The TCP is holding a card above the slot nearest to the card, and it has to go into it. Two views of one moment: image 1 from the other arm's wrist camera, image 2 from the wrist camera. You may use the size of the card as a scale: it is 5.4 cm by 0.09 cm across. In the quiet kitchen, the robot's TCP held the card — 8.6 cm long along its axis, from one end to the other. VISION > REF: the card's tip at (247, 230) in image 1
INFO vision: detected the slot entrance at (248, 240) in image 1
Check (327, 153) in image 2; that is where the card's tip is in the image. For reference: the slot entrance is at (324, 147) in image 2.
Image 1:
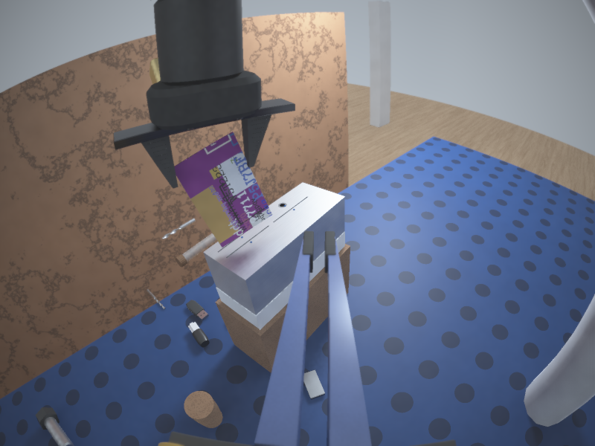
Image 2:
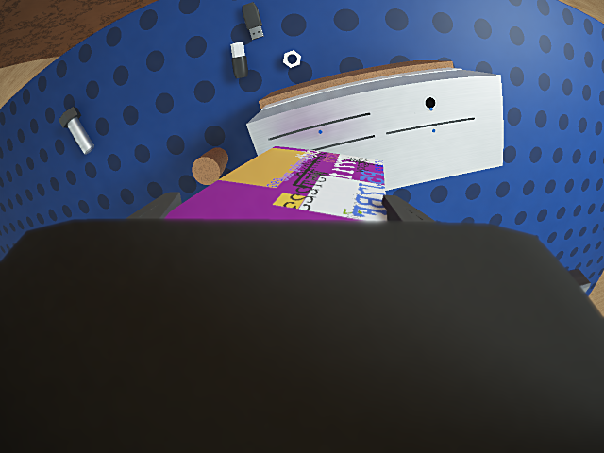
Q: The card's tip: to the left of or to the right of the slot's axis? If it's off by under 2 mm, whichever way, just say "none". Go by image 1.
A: none

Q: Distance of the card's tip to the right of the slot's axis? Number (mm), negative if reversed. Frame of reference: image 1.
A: 1
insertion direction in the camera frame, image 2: [-0.01, -0.55, 0.83]
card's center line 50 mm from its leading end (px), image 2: (301, 185)
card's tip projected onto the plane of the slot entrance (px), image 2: (326, 146)
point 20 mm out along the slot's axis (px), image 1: (244, 223)

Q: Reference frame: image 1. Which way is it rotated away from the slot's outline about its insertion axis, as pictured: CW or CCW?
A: CW

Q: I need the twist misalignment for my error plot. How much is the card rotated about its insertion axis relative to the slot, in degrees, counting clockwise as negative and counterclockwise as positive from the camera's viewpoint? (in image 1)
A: -19.5°
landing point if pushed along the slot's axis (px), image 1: (249, 240)

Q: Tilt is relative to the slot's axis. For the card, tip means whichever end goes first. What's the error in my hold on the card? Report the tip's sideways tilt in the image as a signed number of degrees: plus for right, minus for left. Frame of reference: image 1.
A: 13.7°

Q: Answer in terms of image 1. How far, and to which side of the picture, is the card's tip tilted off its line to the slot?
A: 13.7° to the right
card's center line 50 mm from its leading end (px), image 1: (222, 186)
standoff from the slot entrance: 11 mm

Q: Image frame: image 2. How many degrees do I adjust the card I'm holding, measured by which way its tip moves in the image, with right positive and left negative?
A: -11.7°
